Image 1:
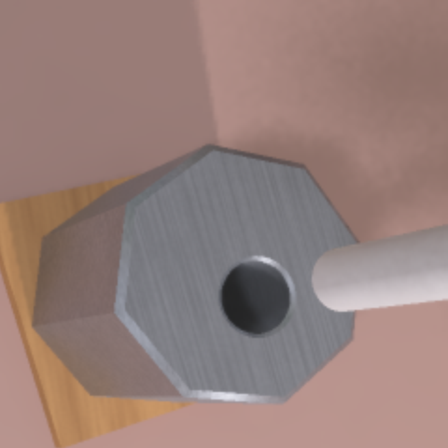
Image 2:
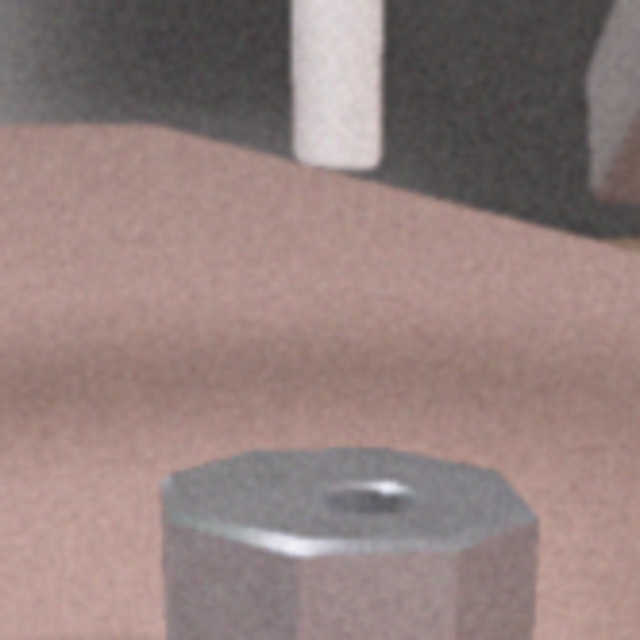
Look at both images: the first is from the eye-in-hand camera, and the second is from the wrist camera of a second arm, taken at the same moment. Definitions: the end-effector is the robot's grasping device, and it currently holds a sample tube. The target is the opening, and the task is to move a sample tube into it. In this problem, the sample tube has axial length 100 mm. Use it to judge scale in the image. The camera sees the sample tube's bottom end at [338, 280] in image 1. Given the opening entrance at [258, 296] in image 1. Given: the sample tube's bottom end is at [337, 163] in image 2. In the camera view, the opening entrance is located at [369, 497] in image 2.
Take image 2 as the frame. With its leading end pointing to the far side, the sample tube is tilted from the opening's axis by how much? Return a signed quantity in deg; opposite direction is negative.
0
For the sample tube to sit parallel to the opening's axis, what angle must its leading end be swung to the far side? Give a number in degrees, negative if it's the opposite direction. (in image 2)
0
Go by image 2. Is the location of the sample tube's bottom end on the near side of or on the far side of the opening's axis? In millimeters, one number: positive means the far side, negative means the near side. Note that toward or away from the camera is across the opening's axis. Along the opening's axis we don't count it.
-1
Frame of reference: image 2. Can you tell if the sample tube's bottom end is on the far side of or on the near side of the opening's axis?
Near side
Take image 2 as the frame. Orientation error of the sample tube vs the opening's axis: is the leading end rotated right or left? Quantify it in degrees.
0°
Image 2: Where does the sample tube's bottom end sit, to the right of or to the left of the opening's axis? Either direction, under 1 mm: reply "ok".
Left
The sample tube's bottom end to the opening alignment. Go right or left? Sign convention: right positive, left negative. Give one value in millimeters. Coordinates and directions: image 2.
4
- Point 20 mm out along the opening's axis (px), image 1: [309, 288]
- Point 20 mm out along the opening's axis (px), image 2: [370, 324]
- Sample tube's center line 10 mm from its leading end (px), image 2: [337, 63]
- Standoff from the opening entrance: 37 mm
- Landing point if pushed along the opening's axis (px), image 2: [337, 499]
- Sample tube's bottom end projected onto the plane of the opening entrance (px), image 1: [236, 296]
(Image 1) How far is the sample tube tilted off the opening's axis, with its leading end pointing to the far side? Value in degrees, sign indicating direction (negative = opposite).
0
